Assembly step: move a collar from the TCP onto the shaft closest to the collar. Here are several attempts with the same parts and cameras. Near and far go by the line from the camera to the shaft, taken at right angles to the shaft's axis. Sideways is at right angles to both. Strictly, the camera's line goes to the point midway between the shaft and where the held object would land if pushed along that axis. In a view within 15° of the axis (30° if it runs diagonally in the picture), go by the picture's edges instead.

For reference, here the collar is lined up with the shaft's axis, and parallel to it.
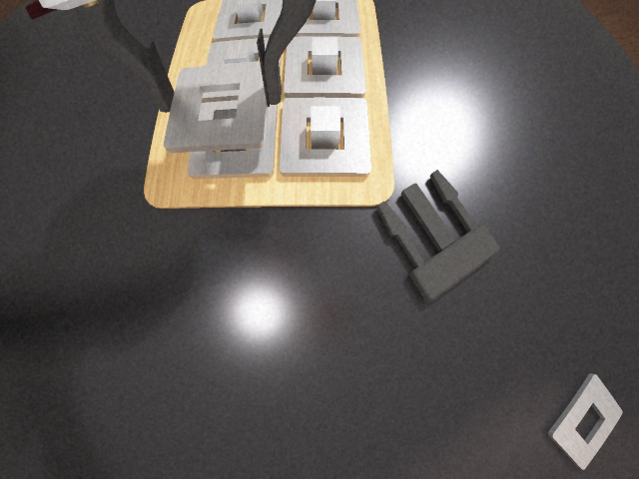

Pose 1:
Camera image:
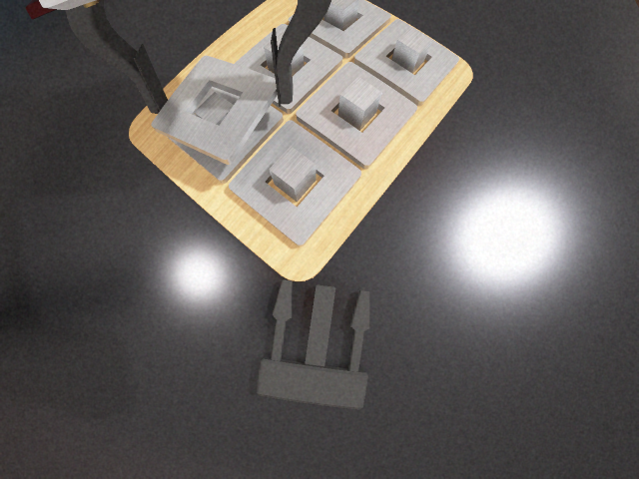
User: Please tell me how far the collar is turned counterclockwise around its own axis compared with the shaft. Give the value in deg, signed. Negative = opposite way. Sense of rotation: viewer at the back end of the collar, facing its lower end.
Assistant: 12.0
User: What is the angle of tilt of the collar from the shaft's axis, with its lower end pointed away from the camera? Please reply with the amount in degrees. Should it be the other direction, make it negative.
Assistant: -1.9
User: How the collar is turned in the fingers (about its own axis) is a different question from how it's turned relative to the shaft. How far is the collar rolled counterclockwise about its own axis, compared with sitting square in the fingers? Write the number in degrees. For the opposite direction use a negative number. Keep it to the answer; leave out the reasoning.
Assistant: -27.3
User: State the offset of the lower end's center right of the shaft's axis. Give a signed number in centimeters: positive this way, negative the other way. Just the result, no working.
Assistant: 0.12
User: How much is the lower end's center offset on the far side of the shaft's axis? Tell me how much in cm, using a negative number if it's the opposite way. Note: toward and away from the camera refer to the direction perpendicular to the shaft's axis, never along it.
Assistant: -0.11

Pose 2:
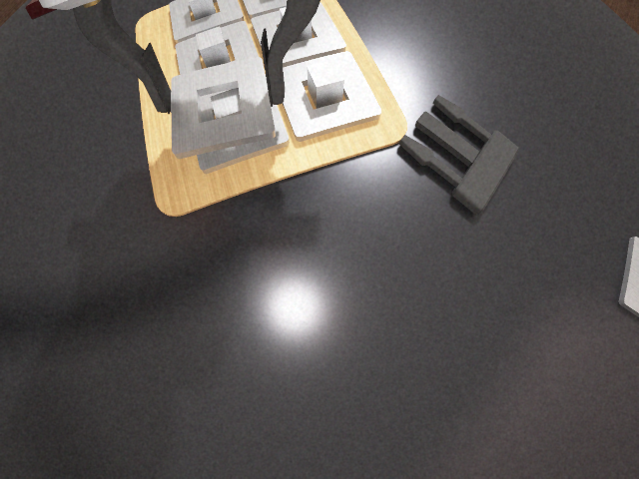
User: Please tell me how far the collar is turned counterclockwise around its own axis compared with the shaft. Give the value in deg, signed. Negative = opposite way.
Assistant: -7.3
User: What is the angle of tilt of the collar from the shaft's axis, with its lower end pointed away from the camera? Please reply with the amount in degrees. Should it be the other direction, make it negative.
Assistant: -0.6
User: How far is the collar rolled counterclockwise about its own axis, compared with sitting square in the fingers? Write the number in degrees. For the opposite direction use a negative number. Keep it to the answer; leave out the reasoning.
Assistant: 12.2
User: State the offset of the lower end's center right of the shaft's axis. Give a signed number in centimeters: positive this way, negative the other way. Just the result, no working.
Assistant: -0.30
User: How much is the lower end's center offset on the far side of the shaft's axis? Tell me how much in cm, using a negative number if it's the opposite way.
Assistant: -0.19
